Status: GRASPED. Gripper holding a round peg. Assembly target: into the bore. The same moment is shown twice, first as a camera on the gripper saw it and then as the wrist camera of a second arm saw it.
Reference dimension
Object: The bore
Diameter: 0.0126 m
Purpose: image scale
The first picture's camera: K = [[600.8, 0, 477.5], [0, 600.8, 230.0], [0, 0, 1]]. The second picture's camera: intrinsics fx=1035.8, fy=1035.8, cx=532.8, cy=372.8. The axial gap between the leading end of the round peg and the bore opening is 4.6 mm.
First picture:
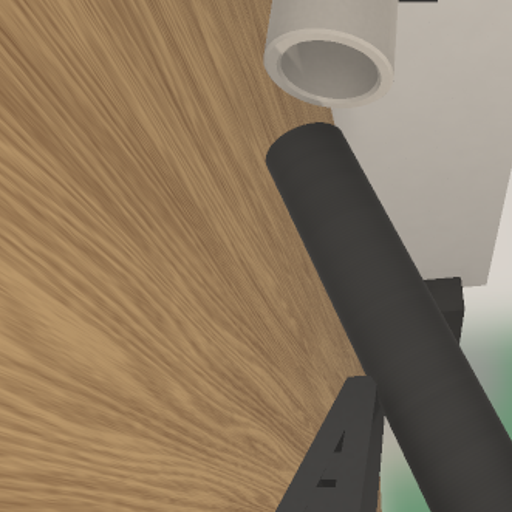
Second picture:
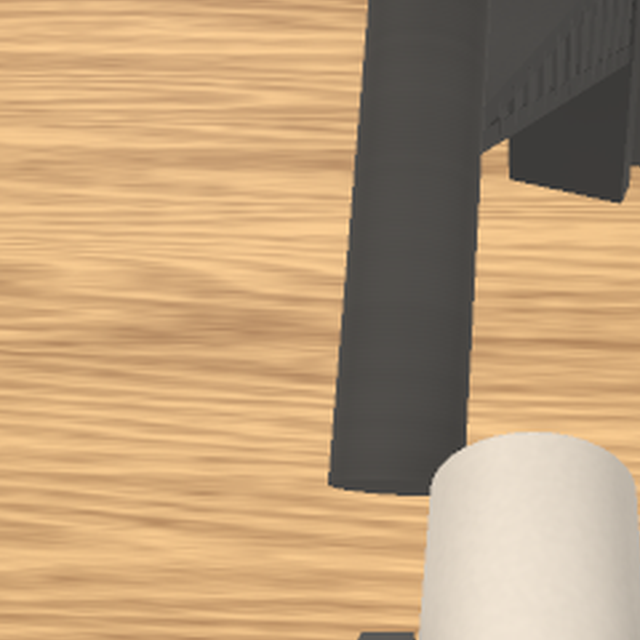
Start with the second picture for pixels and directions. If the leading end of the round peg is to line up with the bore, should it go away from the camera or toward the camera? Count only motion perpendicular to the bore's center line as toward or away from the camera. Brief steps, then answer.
The second picture: tip at (396, 488), bore at (533, 492)
The first picture: tip at (305, 151), bore at (329, 74)
Let g be the gap along the axis, d the offset away from the second picture's camera, and s the offset to the right in the second picture
s ≈ -11.7 mm
In the second picture it looks 0.4 mm out along the axis: 0.82 g - 0.57 d - 0.05 s = 0.4
In the first picture it looks -2.2 mm across the axis (right is positive): -0.93 d - 0.36 s = -2.2
Solving: g = 4.6 mm, d = 6.9 mm
Answer: Toward
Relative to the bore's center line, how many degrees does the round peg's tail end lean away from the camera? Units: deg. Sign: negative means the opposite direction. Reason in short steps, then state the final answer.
Tip at (396, 488)
30 mm back along its center line: (417, 176)
If it were straight, that would be at (420, 262)
The difference has a component of 109.2 px toward the camera
At about 7.53 px/mm, that's 109.2 / 7.53 = 14.5 mm
Its tail end leans asin(14.5 / 30) = 29° that way, so its tip points away from the camera
Answer: -29
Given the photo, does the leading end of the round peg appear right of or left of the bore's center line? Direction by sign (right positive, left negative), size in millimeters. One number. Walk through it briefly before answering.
Tip at (396, 488), bore at (533, 492)
Gap along the axis ≈ 4.6 mm
Pushed straight in, it lands at (391, 532)
Its miss has a component of 139.3 px left
Scale that way ≈ 11.85 px/mm
Offset = 139.3 / 11.85 = 11.8 mm
Answer: -11.8
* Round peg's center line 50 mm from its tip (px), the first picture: (467, 465)
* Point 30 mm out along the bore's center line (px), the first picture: (306, 292)
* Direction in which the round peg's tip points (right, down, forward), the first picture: [-0.49, -0.79, 0.36]
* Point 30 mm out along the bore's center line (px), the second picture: (533, 249)
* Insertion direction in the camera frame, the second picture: [0.00, 0.75, -0.67]
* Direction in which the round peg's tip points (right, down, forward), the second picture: [-0.04, 0.97, -0.22]
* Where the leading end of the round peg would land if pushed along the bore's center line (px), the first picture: (309, 124)
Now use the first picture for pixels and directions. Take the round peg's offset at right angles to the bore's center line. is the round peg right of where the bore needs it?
no
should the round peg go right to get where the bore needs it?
yes
